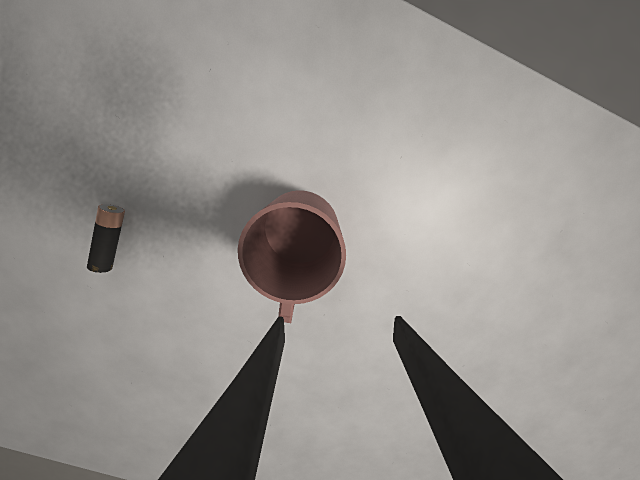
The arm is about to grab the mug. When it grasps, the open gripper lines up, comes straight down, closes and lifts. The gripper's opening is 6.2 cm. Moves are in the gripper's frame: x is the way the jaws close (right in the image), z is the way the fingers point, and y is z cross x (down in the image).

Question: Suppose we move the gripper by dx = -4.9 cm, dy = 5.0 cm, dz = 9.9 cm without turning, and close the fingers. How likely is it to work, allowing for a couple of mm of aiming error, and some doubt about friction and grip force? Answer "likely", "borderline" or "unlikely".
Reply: borderline
